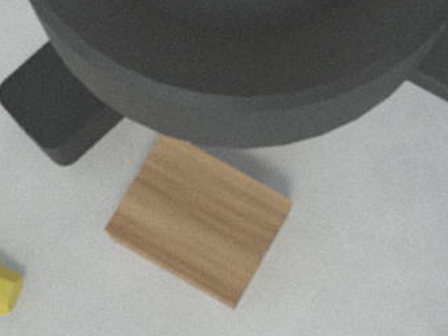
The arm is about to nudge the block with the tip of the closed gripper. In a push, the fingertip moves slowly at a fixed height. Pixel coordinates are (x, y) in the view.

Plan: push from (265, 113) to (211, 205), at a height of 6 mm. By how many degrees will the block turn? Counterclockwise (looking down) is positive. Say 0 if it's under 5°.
0

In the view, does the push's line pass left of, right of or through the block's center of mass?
Through it

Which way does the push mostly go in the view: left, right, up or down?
down
